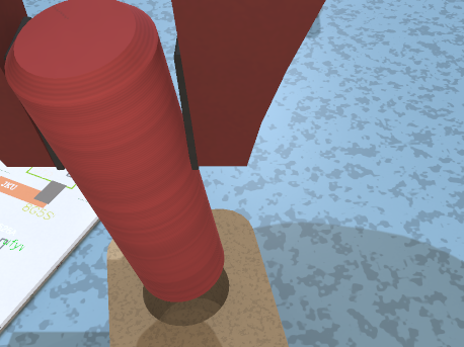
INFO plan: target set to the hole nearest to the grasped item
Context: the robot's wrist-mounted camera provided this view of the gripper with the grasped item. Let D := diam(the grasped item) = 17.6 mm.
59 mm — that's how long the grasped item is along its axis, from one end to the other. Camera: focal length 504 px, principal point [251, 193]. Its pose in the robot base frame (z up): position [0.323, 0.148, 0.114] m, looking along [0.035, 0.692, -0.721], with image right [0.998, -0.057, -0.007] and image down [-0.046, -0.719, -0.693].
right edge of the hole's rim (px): [228, 278]
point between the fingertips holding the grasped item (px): [132, 150]

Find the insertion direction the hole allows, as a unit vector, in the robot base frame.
[0.00, 0.00, -1.00]
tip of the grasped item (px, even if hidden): [183, 265]
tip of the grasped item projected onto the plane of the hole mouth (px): [187, 287]

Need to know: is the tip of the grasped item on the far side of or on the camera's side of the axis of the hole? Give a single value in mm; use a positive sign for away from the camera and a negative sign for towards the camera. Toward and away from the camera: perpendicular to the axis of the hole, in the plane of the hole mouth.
0
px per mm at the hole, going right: 4.6

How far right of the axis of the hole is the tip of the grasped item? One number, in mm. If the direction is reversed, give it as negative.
0

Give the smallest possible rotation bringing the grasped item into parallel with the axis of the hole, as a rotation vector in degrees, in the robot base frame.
[-10, 5, 0]

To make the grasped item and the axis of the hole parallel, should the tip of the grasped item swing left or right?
left

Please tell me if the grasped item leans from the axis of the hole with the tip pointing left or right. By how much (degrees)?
right, 7°

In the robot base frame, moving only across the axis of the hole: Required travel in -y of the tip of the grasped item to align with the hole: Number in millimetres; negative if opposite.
0
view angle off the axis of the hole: 34°

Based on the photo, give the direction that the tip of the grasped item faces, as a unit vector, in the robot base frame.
[0.09, 0.17, -0.98]

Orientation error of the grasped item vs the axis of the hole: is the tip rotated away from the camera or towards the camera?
away

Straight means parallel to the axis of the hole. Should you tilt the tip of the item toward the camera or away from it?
toward

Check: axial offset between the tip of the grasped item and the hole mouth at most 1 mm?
no
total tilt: 11°
